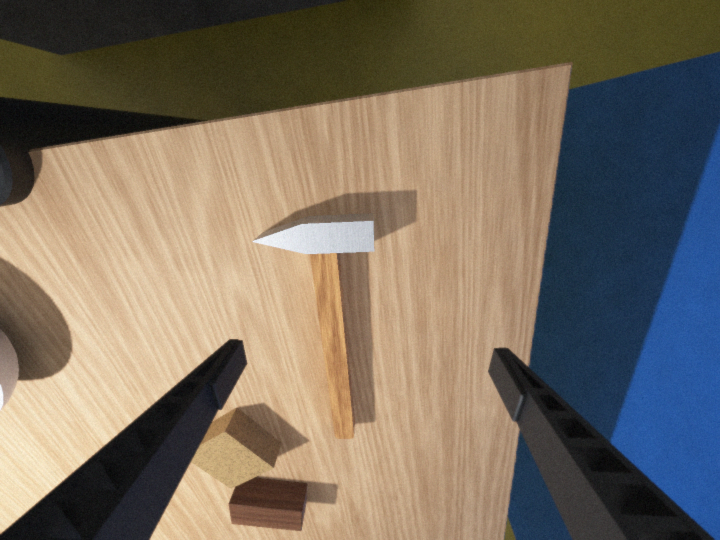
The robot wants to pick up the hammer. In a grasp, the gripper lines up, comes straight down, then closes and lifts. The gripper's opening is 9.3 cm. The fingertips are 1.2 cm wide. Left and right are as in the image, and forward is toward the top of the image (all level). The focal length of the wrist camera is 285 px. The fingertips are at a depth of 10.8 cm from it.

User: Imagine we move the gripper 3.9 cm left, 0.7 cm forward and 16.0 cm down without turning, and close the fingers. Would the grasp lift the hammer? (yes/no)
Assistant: no
